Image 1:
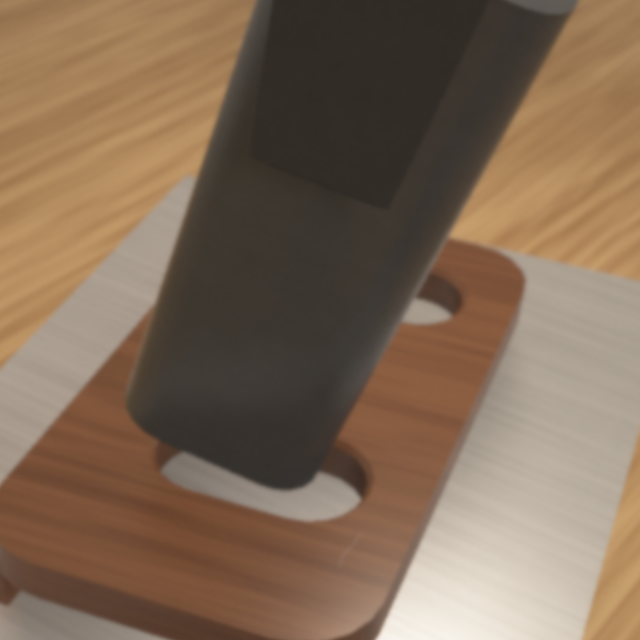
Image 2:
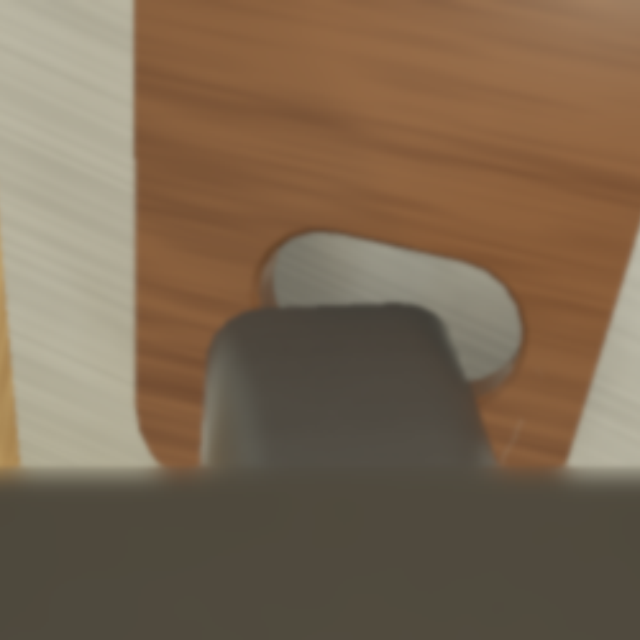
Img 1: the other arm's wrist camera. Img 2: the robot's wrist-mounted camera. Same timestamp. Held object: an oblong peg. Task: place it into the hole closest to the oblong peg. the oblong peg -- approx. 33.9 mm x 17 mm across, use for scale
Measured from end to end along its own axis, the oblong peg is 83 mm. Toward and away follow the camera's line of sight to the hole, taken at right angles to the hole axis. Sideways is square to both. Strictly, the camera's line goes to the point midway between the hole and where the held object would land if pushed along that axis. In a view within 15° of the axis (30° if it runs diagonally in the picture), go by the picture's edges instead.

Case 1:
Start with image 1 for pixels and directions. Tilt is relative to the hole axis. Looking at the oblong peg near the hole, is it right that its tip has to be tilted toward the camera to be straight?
Yes
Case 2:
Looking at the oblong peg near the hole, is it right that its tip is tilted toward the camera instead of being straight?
No
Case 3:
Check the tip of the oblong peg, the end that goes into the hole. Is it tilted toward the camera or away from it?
Away from it
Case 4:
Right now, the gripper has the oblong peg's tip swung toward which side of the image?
Left
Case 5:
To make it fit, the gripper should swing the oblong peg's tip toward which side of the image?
Right
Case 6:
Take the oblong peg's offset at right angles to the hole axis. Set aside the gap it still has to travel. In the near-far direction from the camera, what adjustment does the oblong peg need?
Move it farther from the camera.
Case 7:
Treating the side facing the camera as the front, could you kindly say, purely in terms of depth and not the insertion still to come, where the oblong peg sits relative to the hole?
In front of it
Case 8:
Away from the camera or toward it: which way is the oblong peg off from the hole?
toward
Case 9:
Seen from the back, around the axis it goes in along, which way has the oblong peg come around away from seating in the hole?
Counterclockwise
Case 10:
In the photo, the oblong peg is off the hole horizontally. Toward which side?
The left side
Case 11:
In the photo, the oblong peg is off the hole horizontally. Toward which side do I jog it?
The right side
